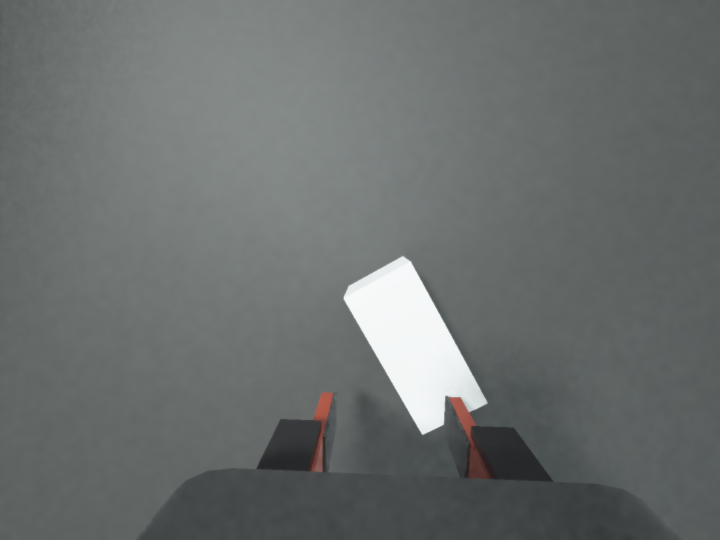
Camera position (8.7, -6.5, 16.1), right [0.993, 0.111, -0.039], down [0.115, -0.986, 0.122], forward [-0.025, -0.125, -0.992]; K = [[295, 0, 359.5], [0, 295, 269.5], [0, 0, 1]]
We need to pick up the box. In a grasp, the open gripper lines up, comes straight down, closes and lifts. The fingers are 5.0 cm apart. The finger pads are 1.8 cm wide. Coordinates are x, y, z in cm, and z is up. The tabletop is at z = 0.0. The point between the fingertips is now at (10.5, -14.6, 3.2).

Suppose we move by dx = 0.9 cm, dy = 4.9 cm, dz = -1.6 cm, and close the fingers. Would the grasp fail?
Yes
